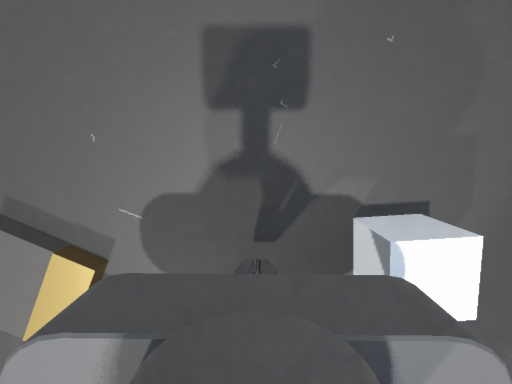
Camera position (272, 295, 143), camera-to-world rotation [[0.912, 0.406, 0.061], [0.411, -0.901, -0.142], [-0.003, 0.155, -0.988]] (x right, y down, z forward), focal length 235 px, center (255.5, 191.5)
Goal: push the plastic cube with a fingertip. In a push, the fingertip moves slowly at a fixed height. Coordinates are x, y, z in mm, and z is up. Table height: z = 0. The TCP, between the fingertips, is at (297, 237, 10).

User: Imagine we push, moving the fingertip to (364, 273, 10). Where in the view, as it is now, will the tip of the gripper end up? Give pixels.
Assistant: (382, 253)

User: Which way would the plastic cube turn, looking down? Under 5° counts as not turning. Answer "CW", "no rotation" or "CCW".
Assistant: no rotation

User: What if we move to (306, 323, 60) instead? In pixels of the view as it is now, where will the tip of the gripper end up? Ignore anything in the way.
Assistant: (384, 119)
